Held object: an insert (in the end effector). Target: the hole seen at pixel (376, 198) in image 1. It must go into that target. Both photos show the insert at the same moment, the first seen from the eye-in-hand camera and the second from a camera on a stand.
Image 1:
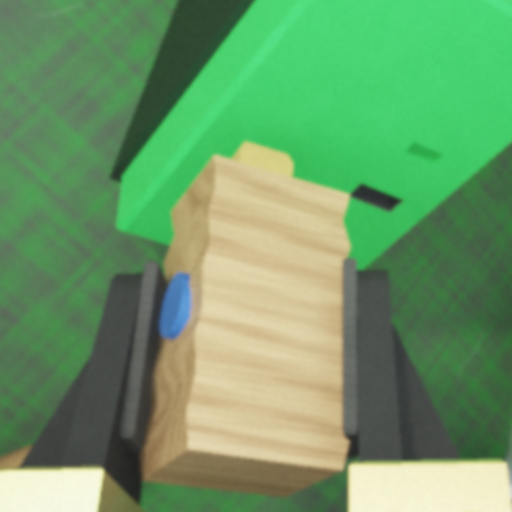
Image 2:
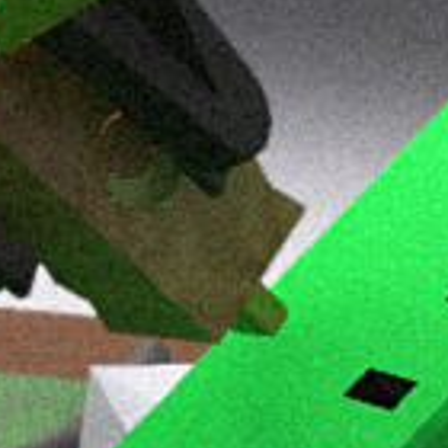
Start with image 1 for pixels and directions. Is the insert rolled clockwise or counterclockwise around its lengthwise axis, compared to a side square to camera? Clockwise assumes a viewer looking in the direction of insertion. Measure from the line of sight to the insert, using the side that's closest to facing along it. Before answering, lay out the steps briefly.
Across its leading end, its midline runs from [241, 146] to [283, 159]
Square to the camera, that would run from [239, 151] to [285, 154]
So it's rolled about 23° clockwise
Answer: Clockwise

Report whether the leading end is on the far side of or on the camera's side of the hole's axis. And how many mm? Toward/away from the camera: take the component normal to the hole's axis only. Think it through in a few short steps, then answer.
Image 1: leading end at [262, 152], hole at [376, 198]
Image 2: leading end at [262, 324], hole at [380, 389]
Let g be the gap along the axis, d the offset away from image 1's camera, and s the offset to the right in image 1
s ≈ -17.7 mm
In image 1 it looks -9.5 mm out along the axis: 0.78 g + 0.62 d + 0.05 s = -9.5
In image 2 it looks 12.9 mm out along the axis: 0.88 g - 0.4 d - 0.26 s = 12.9
Solving: g = 2.0 mm, d = -16.4 mm
Answer: 16.4 mm to the camera's side

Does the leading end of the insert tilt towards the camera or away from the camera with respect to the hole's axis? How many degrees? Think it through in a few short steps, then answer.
If it were straight, the insert would be seen about 48° from end-on
It's seen about 55° from end-on
Its rear end leans 55 - 48 = 7° away from the camera, so its leading end points towards the camera
Answer: 7 degrees towards

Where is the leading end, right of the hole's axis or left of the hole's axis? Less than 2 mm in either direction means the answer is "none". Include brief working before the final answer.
Leading end at [262, 152], hole at [376, 198]
Gap along the axis ≈ 2.1 mm
Pushed straight in, it lands at [262, 143]
Its miss has a component of 107.8 px left
Scale that way ≈ 6.09 px/mm
Offset = 107.8 / 6.09 = 17.7 mm
Answer: Left

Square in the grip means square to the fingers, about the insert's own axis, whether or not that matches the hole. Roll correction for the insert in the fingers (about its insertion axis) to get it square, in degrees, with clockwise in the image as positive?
-31°

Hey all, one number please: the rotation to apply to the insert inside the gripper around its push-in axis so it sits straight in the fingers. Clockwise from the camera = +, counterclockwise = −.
-31°

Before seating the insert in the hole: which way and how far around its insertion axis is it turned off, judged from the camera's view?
counterclockwise 6°

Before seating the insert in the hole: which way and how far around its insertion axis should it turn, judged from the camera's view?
clockwise 6°

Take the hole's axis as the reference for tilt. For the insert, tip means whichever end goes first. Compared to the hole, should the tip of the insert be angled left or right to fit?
Left.

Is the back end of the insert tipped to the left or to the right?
left
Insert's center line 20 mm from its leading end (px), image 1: [254, 269]
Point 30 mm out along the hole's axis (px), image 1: [399, 355]
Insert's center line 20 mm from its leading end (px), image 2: [136, 206]
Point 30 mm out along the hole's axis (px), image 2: [212, 163]
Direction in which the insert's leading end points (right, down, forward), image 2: [0.68, 0.52, 0.52]
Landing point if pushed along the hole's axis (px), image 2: [273, 338]

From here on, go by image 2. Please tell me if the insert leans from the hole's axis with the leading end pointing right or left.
Right

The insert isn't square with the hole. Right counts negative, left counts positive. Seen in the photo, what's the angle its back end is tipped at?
8°

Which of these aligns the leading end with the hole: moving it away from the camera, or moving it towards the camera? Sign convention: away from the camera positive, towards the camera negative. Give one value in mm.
-23.5

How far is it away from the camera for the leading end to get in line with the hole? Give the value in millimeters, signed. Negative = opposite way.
-23.5
